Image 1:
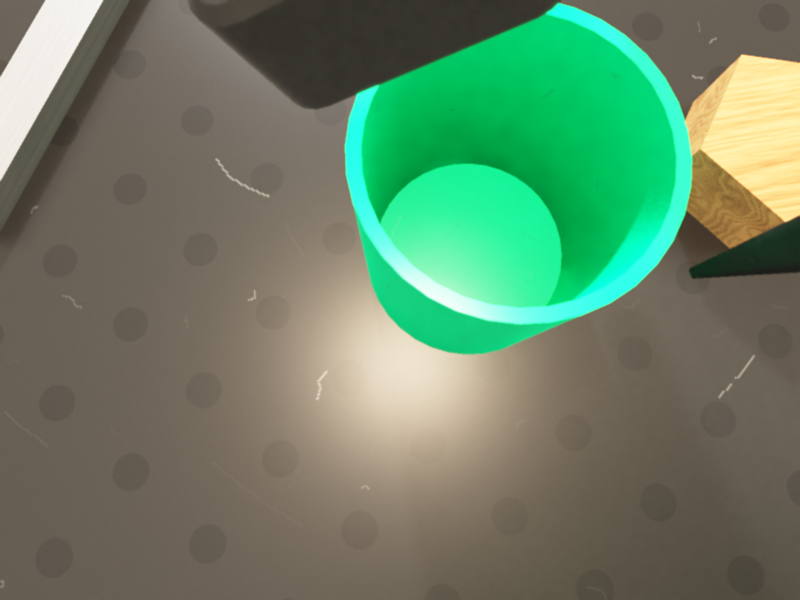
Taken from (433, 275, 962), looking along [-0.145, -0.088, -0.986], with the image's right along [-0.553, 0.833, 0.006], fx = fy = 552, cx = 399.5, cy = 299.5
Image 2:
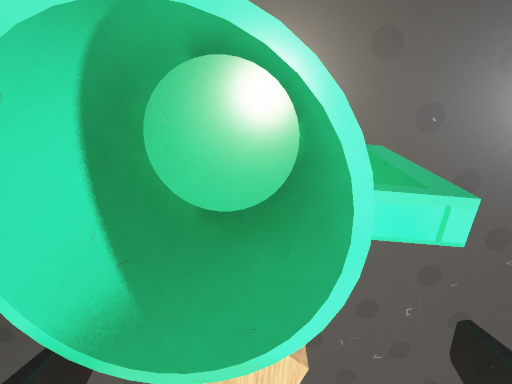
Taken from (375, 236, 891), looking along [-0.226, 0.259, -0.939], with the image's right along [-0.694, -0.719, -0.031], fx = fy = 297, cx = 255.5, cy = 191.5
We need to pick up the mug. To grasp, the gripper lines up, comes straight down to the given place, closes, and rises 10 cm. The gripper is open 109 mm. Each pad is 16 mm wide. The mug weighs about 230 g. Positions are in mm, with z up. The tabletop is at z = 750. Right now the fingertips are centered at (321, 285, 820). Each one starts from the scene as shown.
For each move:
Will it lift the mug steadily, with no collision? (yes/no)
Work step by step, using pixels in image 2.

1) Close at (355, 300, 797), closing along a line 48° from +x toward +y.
Open fingertips: (32, 257) and (326, 254)
Their height above the table: 47 mm
Way in: clear.
The fingers overlap it by 46 mm from their tips.
They meet a corner or a slope.
That's too steep for friction to hold.
Answer: no

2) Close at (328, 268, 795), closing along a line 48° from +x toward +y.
Open fingertips: (144, 248) and (443, 245)
Their height above the table: 45 mm
Way in: a finger hits the mug at (53, 336).
Answer: no
